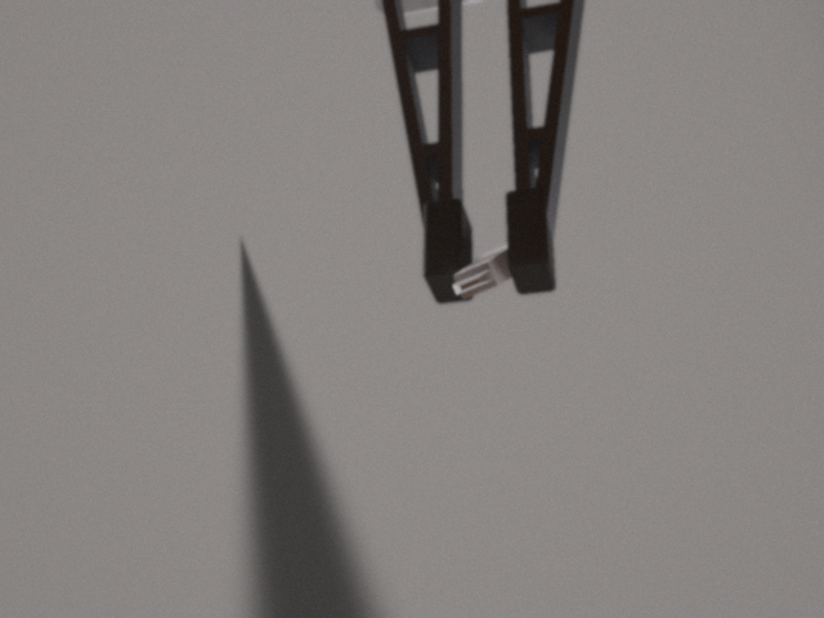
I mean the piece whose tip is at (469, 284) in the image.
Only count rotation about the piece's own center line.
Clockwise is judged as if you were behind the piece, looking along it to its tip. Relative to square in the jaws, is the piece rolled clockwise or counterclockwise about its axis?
clockwise
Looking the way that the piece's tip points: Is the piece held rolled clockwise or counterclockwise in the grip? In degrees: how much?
clockwise, 16°
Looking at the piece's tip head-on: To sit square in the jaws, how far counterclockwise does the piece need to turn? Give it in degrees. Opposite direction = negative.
-16
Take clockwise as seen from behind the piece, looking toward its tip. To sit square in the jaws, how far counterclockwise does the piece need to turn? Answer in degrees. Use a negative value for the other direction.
16
